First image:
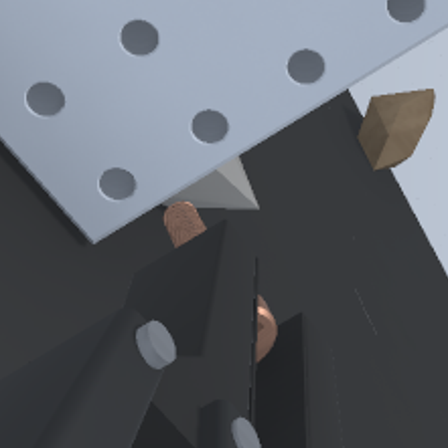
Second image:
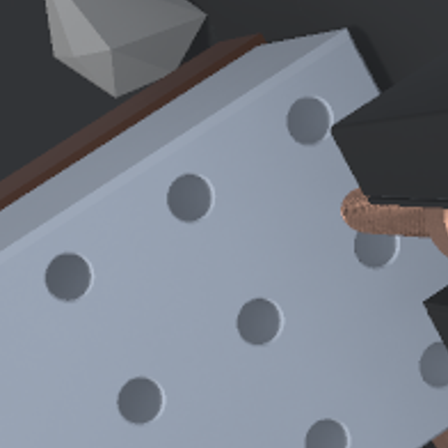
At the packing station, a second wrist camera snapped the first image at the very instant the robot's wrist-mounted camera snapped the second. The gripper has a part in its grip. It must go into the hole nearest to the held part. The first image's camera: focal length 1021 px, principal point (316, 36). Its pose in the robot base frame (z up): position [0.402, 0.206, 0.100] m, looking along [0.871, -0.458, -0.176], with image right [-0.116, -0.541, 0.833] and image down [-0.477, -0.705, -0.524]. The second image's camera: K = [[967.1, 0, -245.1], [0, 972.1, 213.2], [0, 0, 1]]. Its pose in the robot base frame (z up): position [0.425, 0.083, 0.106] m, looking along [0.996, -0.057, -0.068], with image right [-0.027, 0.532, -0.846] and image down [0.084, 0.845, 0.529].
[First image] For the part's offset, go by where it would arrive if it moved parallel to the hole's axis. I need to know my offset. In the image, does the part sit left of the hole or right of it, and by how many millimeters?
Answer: Left of it, 2.8 mm
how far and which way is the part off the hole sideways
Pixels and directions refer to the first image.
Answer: 2.8 mm left
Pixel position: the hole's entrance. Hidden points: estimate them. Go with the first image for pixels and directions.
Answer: (209, 127)
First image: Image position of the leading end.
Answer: (179, 215)
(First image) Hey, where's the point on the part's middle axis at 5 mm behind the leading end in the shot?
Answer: (187, 230)
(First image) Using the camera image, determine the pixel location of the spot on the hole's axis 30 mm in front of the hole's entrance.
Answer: (198, 202)
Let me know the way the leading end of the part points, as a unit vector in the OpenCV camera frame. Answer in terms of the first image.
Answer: [-0.36, -0.36, 0.86]
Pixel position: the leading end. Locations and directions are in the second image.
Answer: (365, 209)
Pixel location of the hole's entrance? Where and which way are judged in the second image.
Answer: (191, 198)
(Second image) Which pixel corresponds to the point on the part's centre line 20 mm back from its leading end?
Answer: (440, 210)
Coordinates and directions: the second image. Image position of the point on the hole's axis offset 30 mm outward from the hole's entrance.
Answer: (320, 205)
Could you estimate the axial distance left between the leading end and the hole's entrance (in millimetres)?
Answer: 34.5 mm
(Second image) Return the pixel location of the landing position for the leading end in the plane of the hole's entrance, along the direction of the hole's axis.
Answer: (207, 200)
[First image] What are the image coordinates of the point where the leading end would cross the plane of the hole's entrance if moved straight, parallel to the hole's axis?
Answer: (195, 126)
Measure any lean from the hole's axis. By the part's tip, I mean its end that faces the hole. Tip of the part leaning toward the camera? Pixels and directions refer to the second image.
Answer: No
